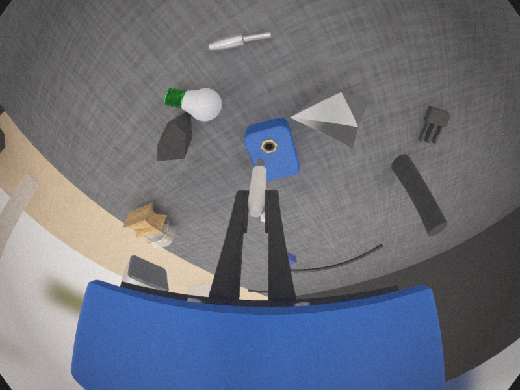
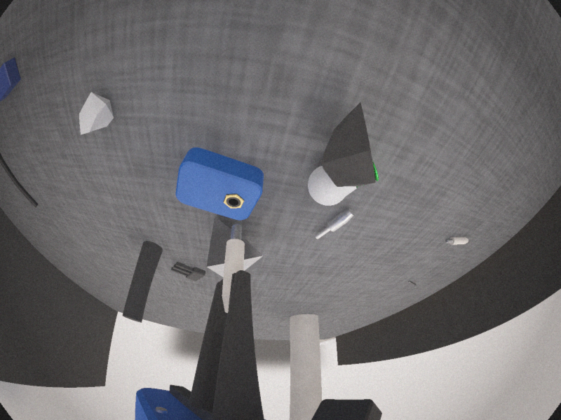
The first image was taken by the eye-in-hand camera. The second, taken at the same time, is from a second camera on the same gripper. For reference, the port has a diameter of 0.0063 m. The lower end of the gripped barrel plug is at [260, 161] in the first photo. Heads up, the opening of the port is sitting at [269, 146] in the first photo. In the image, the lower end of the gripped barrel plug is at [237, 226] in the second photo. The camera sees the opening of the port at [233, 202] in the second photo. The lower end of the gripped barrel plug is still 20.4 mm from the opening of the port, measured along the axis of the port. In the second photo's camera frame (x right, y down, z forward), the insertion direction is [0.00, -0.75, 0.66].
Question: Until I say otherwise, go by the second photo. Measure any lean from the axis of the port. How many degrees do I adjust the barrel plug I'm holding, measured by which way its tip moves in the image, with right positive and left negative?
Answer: 3.1°
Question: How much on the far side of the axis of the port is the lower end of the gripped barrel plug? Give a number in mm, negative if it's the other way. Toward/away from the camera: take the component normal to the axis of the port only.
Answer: -5
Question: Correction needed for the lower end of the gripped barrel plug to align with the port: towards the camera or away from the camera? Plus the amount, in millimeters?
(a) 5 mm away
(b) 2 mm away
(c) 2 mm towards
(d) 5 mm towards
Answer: a
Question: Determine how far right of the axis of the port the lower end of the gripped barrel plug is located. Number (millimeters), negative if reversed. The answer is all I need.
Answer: 4
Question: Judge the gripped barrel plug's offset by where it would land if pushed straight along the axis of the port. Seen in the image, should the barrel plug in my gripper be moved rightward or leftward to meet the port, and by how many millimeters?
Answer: Leftward, 4 mm
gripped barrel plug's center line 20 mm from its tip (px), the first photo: [258, 180]
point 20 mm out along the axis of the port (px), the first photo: [269, 162]
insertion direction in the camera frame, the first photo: [0.02, -0.74, 0.67]
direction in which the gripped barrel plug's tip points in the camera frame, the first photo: [0.06, -0.71, 0.70]
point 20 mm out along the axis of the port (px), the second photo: [228, 229]
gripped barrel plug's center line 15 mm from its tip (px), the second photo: [235, 250]
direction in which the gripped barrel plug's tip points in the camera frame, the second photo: [-0.06, -0.75, 0.66]
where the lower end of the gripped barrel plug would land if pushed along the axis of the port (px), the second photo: [241, 198]
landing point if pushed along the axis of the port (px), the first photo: [261, 144]
